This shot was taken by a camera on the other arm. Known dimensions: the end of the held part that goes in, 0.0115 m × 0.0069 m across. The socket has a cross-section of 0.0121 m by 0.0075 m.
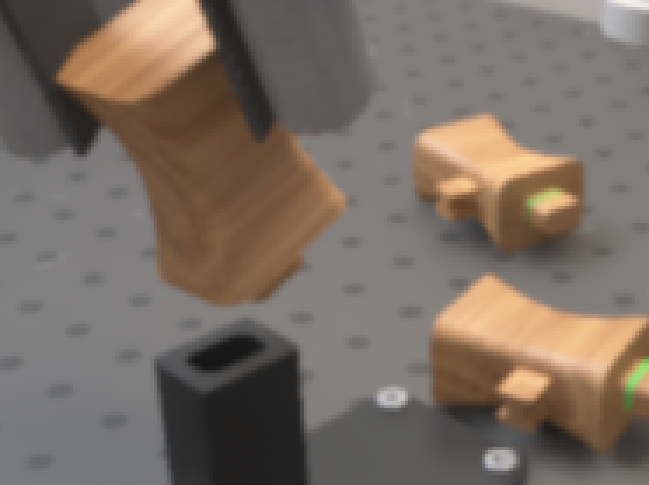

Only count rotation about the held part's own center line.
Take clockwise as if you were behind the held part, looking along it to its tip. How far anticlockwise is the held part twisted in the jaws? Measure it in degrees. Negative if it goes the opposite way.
-28
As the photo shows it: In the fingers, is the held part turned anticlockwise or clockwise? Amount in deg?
28° clockwise
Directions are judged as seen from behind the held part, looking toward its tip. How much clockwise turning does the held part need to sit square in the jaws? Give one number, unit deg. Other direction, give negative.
-28
